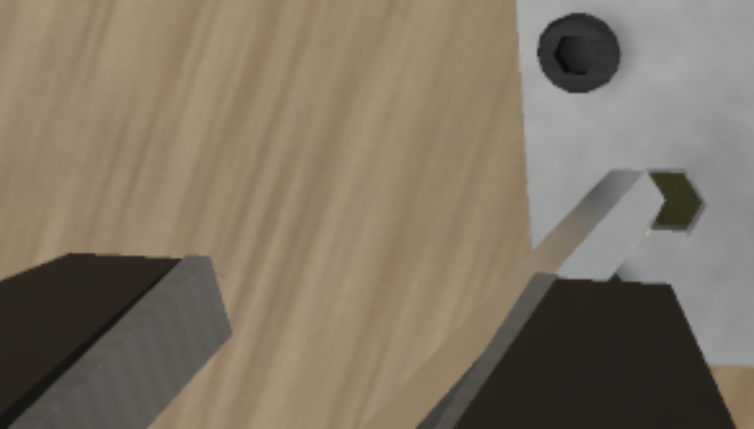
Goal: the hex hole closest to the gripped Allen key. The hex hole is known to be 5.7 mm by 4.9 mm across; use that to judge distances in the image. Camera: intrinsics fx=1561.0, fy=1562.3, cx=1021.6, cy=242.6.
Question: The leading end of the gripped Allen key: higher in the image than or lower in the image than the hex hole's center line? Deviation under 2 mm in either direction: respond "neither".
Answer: higher
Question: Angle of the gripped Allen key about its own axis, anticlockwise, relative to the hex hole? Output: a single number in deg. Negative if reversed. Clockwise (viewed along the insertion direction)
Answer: -1
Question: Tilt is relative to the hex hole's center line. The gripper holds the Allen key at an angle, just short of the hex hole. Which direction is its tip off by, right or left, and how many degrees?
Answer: Right, 2 degrees
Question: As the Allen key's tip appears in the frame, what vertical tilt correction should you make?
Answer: Tip tilted down
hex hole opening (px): x=666, y=203
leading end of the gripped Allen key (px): x=632, y=197
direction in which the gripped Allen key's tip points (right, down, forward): [0.07, -0.37, 0.93]
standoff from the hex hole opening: 9.5 mm
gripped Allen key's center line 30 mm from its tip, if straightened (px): x=485, y=317
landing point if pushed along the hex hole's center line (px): x=664, y=170
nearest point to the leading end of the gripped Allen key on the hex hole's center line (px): x=634, y=231
